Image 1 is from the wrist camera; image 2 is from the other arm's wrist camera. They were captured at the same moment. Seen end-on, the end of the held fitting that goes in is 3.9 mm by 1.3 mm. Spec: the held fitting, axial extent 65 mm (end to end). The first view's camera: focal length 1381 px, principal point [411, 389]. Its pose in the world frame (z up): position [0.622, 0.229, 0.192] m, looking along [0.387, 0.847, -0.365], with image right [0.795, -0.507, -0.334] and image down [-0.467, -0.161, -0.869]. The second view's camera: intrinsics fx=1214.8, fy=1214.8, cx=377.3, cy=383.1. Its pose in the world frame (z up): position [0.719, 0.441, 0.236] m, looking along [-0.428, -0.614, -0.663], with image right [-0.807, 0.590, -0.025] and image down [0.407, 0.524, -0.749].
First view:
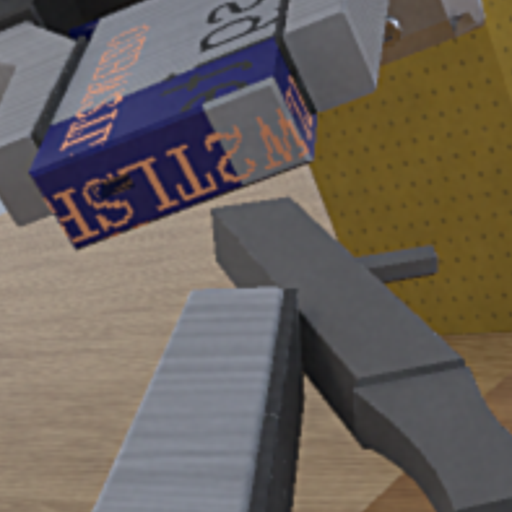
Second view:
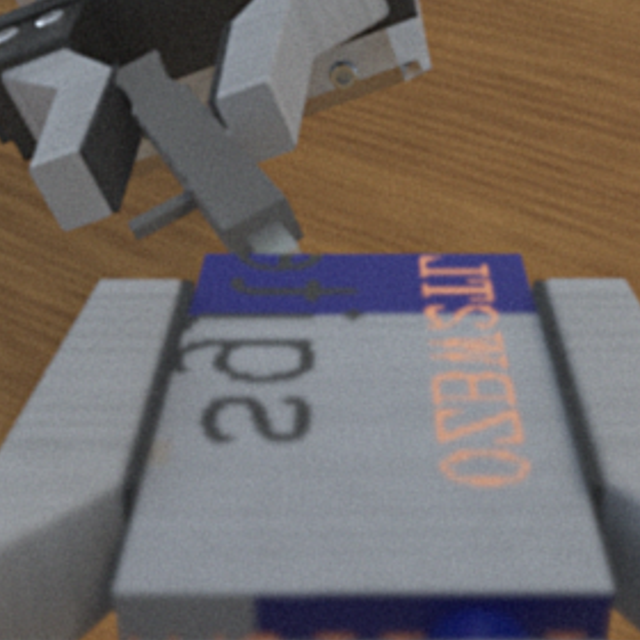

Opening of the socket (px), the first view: [112, 186]
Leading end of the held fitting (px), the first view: [235, 210]
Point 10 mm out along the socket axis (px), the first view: [97, 231]
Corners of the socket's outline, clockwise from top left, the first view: [90, 186], [127, 172], [135, 186], [98, 201]
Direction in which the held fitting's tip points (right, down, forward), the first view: [-0.36, -0.38, 0.85]
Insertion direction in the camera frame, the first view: [-0.02, -0.57, 0.82]
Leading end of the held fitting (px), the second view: [284, 259]
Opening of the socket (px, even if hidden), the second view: [433, 296]
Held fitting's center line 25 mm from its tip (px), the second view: [215, 173]
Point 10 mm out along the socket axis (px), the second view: [428, 252]
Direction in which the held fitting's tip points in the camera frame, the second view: [0.39, 0.49, -0.78]
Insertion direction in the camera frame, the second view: [0.01, 0.50, -0.87]
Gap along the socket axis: 13 mm
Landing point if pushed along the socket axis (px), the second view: [276, 315]
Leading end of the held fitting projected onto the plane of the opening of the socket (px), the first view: [245, 154]

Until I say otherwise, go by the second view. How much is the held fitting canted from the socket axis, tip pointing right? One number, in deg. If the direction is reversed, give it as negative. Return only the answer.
+22

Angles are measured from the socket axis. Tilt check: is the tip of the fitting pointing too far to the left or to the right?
right

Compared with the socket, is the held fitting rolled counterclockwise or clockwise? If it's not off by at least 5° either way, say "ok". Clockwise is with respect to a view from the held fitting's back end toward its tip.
Clockwise

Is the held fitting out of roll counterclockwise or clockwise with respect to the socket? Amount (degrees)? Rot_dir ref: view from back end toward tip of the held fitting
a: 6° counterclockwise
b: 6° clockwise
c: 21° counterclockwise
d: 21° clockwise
d

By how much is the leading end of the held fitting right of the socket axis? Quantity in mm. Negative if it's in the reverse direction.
-14

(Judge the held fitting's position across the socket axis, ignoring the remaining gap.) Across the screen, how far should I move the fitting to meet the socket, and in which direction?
14 mm to the right

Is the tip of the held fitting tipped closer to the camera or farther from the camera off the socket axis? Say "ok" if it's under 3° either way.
ok

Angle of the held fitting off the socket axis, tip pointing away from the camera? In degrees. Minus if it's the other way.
+1

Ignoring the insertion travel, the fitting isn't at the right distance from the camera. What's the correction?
Bring it closer to the camera.

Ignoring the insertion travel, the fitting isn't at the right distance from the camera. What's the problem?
It's too far from the camera.
